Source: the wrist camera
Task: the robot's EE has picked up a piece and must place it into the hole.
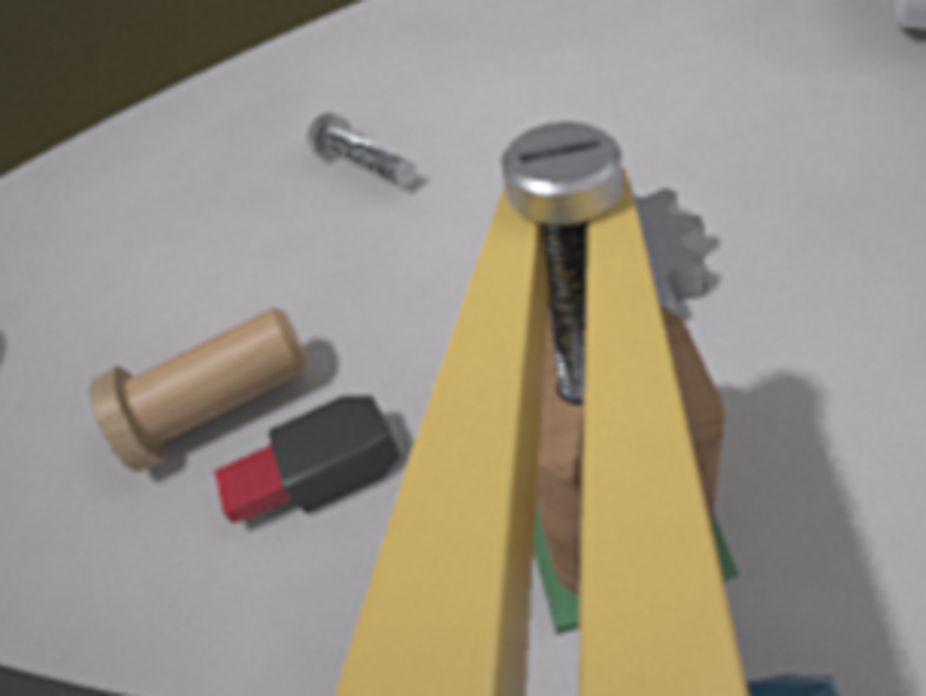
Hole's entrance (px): [582, 384]
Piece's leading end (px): [582, 384]
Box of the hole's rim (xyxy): [556, 364, 609, 406]
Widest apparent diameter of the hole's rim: 54 px
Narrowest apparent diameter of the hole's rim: 42 px
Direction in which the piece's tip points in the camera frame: [0.05, 0.76, 0.65]
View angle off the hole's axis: 39°
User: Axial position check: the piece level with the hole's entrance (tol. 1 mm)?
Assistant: Yes
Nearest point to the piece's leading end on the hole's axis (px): [582, 384]
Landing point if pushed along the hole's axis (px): [582, 384]
